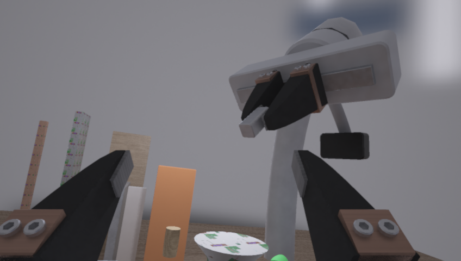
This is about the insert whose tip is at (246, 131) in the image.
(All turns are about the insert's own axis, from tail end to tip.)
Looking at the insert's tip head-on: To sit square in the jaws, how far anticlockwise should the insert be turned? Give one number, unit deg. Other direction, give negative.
3
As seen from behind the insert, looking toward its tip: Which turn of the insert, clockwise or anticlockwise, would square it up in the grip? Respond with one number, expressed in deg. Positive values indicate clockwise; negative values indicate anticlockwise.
3
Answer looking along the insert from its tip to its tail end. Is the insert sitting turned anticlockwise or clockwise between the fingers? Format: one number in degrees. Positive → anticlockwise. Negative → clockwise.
-3
